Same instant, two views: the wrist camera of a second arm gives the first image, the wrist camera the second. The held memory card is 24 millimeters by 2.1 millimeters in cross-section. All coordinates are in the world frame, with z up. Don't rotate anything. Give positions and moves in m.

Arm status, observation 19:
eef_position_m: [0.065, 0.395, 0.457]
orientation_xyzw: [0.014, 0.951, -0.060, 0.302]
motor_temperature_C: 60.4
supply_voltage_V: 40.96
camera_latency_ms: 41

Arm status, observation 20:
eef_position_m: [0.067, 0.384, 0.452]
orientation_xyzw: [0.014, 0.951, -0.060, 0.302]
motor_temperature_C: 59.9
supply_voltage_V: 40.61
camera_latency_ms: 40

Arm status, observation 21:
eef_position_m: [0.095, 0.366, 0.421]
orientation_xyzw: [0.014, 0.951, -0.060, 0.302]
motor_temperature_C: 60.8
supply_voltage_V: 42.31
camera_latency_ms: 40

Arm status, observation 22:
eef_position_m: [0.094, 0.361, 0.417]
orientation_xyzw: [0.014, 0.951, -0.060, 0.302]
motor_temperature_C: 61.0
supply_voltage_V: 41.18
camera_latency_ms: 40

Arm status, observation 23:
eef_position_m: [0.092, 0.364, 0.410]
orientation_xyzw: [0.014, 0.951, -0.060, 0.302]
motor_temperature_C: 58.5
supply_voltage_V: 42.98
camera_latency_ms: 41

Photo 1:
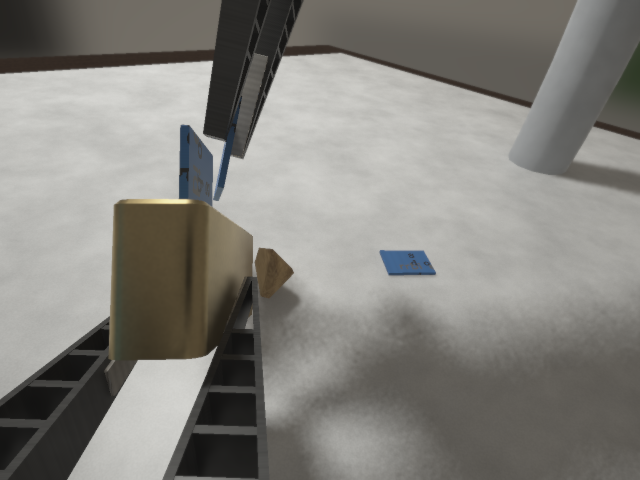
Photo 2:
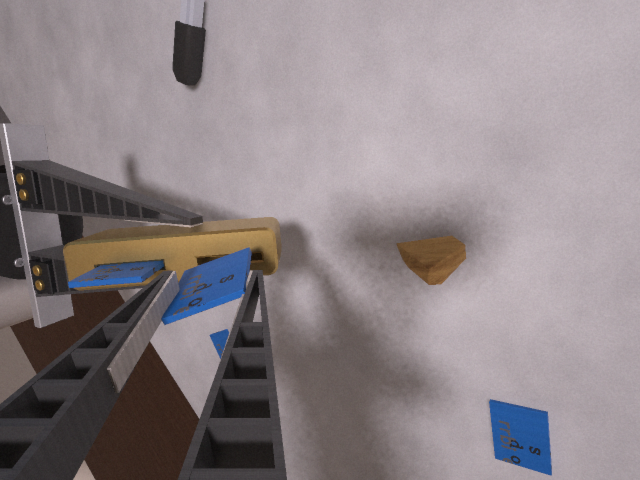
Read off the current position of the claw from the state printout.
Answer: [0.092, 0.364, 0.410]
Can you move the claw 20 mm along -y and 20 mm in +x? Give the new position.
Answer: [0.112, 0.344, 0.410]
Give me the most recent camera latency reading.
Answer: 41 ms
